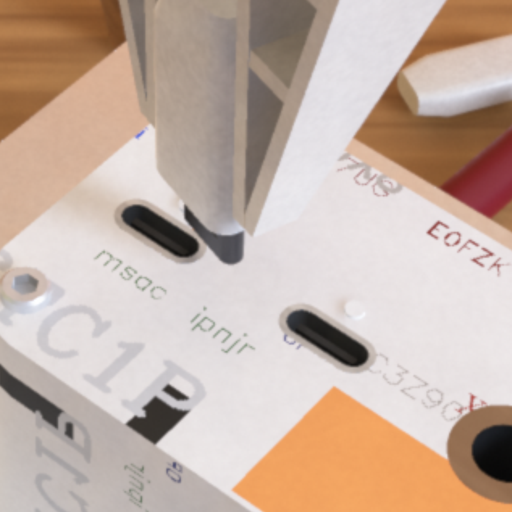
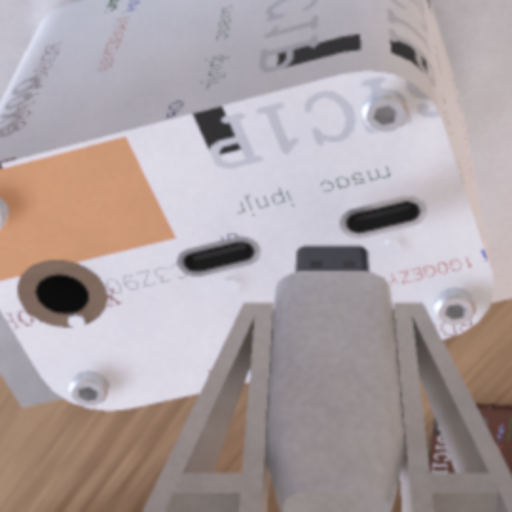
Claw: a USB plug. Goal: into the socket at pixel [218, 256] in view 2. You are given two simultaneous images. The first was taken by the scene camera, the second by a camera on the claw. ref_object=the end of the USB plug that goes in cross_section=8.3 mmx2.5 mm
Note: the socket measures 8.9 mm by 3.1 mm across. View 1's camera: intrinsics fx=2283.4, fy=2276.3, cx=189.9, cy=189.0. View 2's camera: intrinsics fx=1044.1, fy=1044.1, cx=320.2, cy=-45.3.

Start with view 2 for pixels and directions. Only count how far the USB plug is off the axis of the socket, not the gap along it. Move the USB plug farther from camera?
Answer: Yes
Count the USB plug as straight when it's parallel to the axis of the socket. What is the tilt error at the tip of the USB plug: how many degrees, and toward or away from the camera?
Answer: 2.7° away from the camera
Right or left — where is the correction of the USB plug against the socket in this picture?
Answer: Left
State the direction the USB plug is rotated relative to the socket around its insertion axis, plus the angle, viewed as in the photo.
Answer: clockwise, 17.9°
